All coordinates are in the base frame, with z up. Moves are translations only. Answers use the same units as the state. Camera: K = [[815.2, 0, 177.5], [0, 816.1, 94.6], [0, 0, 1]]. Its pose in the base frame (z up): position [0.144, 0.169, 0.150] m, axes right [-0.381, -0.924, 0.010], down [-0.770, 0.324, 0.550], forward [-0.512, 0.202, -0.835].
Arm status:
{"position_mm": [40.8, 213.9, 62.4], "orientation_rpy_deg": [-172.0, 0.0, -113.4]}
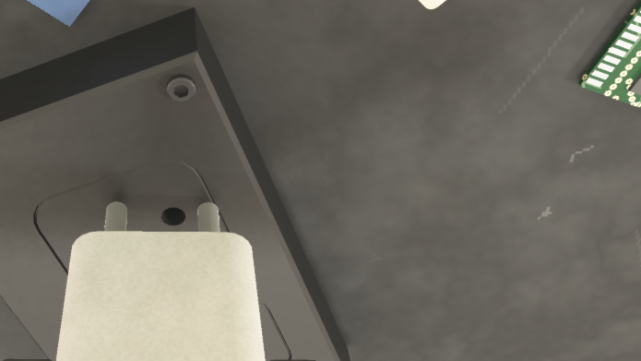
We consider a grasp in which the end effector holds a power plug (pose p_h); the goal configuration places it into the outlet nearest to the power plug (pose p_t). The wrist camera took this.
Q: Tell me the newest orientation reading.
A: [-172.0, 0.0, -113.4]
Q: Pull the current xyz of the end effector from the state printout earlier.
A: [40.8, 213.9, 62.4]
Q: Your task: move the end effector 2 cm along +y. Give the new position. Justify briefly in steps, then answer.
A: Now at [40.8, 213.9, 62.4]
Move by [0.0, 20.0, 0.0]
x: 40.8 + 0.0 = 40.8
y: 213.9 + 20.0 = 233.9
z: 62.4 + 0.0 = 62.4
Answer: [40.8, 233.9, 62.4]
